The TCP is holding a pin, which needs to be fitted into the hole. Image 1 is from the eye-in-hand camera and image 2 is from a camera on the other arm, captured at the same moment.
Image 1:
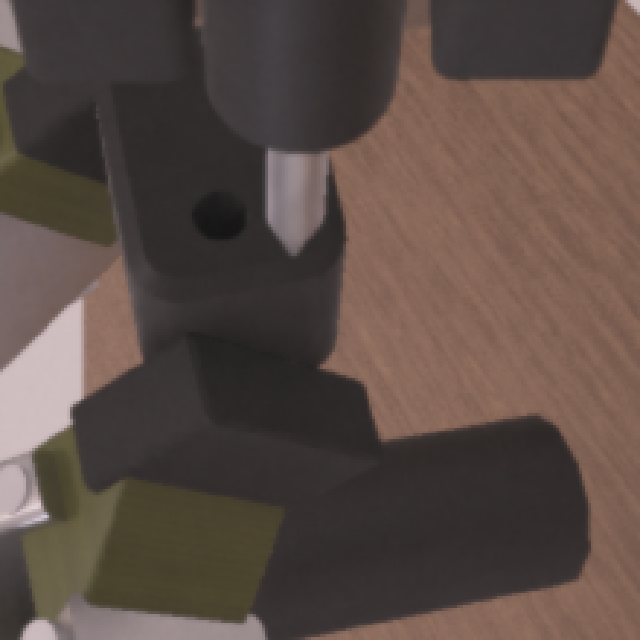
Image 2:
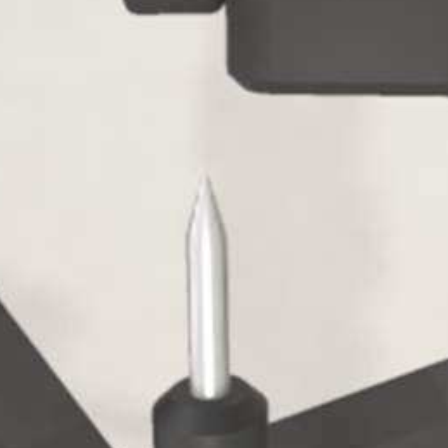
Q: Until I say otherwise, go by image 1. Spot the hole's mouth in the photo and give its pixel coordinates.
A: (220, 215)

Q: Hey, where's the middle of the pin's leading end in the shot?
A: (293, 251)

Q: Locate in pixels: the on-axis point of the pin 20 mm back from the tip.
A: (298, 118)

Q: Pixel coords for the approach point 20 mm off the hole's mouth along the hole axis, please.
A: (215, 90)

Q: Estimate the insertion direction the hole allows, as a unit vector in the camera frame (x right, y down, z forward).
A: [0.01, 0.40, 0.91]

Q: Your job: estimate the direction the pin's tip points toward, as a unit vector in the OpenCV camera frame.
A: [0.01, 0.40, 0.92]

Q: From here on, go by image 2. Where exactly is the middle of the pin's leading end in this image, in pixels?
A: (205, 174)

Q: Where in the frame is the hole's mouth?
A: (301, 80)

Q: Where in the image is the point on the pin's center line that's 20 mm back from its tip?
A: (209, 355)

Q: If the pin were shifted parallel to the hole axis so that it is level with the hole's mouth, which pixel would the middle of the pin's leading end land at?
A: (203, 70)

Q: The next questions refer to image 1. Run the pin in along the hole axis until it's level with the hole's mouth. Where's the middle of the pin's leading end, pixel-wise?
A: (291, 309)

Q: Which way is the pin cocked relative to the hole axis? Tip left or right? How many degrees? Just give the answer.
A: 0 degrees

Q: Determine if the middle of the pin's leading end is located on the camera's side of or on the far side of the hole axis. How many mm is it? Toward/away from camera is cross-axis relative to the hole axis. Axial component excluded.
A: 8.9 mm to the camera's side

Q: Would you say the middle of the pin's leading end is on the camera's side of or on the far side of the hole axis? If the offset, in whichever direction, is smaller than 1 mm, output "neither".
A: camera's side
